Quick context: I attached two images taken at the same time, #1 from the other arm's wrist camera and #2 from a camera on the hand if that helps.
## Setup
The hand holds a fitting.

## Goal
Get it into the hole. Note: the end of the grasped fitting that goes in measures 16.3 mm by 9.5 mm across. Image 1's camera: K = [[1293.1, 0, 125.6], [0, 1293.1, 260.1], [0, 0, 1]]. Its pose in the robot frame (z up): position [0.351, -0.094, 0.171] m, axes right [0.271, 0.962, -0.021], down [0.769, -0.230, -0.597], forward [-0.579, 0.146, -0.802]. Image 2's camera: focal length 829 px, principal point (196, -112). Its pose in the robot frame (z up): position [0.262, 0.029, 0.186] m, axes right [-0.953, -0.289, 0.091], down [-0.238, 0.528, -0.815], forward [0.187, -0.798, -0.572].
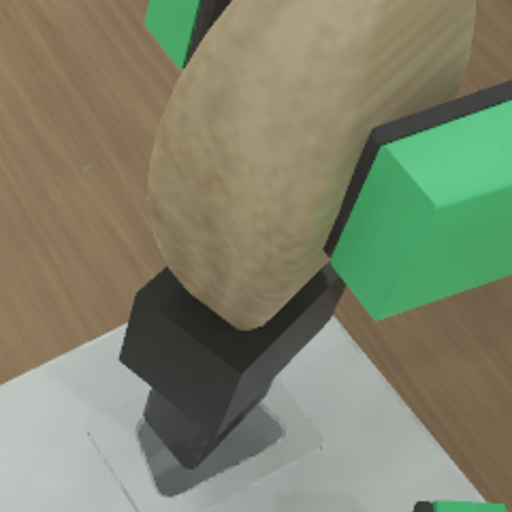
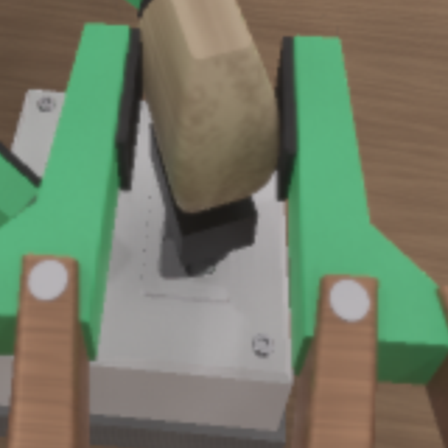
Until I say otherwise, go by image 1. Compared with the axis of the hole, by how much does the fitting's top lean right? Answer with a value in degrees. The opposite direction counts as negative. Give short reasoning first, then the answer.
Tip at (200, 408)
50 mm back along its center line: (308, 122)
If it were straight, that would be at (214, 128)
The difference has a component of 93.6 px right
At about 11.11 px/mm, that's 93.6 / 11.11 = 8.4 mm
Its top leans asin(8.4 / 50) = 10° that way, so its tip points left
Answer: 10
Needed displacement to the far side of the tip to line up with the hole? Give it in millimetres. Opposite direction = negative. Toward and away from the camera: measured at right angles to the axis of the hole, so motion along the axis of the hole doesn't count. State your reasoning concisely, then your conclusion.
Image 1: tip at (200, 408), hole at (204, 432)
Image 2: tip at (198, 233), hole at (189, 238)
Let g be the gap along the axis, d the offset away from image 1's camera, and s the offset to the right in image 1
s ≈ -0.6 mm
In image 1 it looks 2.8 mm out along the axis: 0.49 g + 0.87 d = 2.8
In image 2 it looks 1.3 mm out along the axis: 0.53 g - 0.42 d - 0.73 s = 1.3
Solving: g = 2.9 mm, d = 1.6 mm
Answer: -1.6
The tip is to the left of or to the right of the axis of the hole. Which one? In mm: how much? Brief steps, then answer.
Tip at (200, 408), hole at (204, 432)
Gap along the axis ≈ 2.9 mm
Pushed straight in, it lands at (200, 420)
Its miss has a component of 4.9 px left
Scale that way ≈ 8.19 px/mm
Offset = 4.9 / 8.19 = 0.6 mm
Answer: left, 0.6 mm
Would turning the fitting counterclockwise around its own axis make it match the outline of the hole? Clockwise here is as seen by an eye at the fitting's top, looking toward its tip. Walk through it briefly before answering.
Across its tip, its midline runs from (172, 386) to (230, 431)
Matched to the hole, that would run from (181, 380) to (220, 438)
So it's rolled about 20° counterclockwise
Answer: no
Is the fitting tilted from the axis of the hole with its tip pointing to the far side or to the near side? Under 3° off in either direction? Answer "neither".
neither
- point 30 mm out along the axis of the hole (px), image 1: (212, 290)
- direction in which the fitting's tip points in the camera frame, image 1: [-0.15, 0.61, 0.78]
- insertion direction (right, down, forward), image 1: [0.02, 0.60, 0.80]
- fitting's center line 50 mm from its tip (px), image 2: (204, 98)
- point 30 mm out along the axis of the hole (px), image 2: (203, 144)
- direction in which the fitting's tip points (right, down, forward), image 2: [-0.02, 0.72, 0.70]
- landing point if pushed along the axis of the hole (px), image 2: (197, 241)
